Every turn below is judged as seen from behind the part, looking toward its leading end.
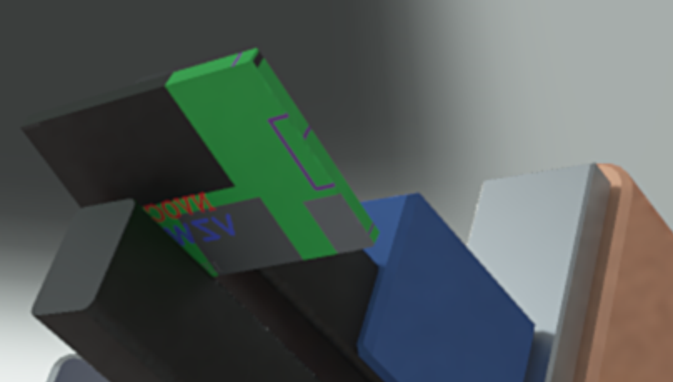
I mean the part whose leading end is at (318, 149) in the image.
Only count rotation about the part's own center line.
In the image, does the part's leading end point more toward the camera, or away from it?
toward
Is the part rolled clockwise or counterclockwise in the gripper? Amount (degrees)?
11 deg counterclockwise
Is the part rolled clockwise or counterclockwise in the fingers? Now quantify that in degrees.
11 deg counterclockwise
